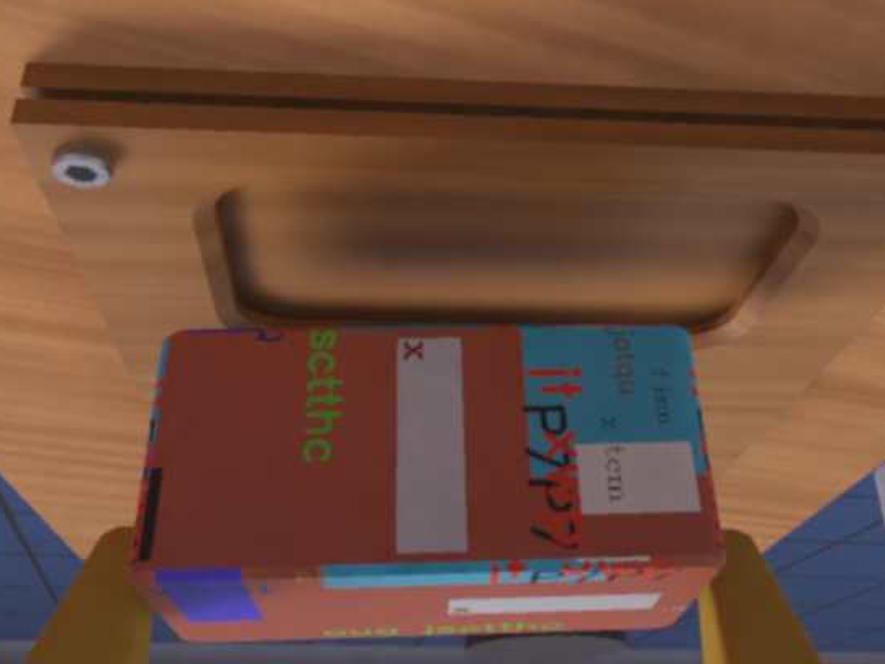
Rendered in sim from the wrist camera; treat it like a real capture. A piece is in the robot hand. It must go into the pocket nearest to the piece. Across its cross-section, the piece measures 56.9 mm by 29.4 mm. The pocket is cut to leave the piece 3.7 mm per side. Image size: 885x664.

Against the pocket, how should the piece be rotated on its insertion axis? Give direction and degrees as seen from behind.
Clockwise 3°

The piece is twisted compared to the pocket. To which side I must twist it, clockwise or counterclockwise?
Clockwise

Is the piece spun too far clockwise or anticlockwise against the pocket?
anticlockwise

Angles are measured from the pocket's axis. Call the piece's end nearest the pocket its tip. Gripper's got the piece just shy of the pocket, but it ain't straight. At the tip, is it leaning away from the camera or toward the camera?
Away

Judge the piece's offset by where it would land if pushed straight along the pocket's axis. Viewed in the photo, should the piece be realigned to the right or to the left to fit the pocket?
Right

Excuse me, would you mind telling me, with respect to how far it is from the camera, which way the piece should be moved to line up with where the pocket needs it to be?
Nearer the camera

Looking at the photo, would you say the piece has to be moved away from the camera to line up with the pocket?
No

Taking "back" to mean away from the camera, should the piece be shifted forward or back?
forward
